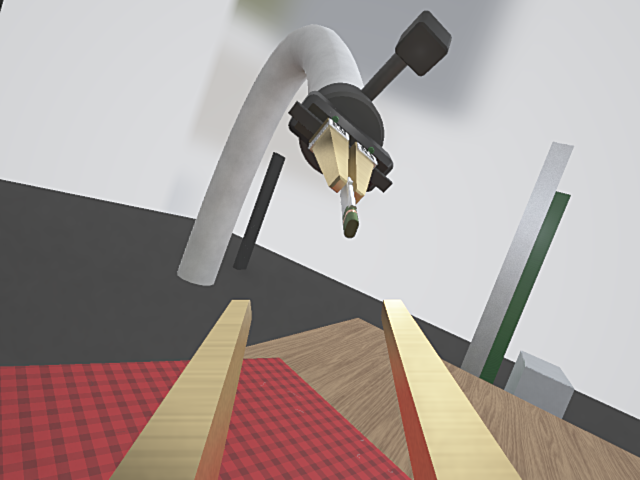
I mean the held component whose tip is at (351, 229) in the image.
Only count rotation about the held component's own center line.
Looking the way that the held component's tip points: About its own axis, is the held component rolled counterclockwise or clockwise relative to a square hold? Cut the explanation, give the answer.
Clockwise
